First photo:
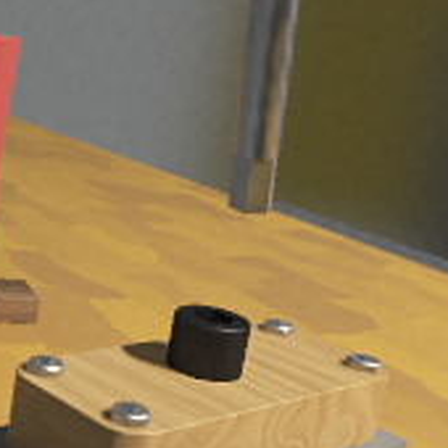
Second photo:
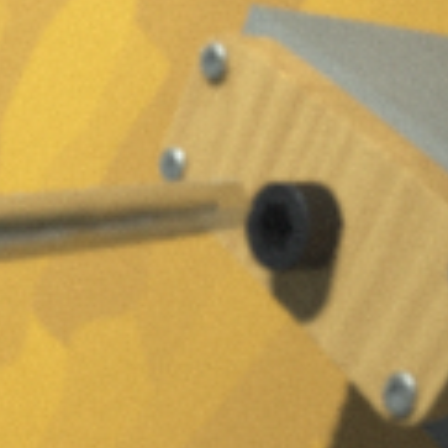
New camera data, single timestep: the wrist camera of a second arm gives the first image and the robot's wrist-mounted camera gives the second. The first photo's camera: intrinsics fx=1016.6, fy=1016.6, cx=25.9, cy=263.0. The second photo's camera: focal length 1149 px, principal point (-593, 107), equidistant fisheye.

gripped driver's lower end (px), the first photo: (249, 208)
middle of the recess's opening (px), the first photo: (213, 316)
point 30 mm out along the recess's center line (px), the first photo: (242, 160)
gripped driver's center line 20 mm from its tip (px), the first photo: (262, 94)
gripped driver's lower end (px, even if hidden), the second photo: (231, 203)
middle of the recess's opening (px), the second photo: (274, 226)
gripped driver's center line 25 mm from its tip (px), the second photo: (134, 214)
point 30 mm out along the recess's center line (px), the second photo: (150, 229)
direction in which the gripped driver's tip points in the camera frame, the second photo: [0.95, 0.00, 0.31]
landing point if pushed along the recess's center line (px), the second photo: (324, 202)
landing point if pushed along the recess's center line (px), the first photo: (224, 336)
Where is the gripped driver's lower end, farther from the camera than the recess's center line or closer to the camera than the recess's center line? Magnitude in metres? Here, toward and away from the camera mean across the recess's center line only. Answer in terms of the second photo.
0.0108 m closer
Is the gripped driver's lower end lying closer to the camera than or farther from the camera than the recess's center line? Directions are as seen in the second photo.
closer
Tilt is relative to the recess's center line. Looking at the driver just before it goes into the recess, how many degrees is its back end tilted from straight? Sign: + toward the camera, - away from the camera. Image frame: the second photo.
+10.7°
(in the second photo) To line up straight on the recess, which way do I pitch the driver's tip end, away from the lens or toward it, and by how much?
Toward the lens, 10.7°
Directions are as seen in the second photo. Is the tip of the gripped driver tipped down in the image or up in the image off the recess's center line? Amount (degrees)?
3.3° up
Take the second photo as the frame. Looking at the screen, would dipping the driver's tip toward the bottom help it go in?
Yes
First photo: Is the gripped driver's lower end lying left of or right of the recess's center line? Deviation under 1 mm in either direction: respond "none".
right
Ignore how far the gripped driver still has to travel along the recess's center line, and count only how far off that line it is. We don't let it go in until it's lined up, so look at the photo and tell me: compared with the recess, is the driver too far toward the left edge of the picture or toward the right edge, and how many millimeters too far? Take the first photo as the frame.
Toward the right edge, 2.7 mm
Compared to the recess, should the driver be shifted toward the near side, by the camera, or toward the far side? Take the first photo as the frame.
Toward the far side, 11.0 mm.
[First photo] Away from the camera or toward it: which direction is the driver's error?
Toward the camera.
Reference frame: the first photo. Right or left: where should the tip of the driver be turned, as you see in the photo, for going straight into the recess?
left
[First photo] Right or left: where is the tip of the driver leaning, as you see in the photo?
right
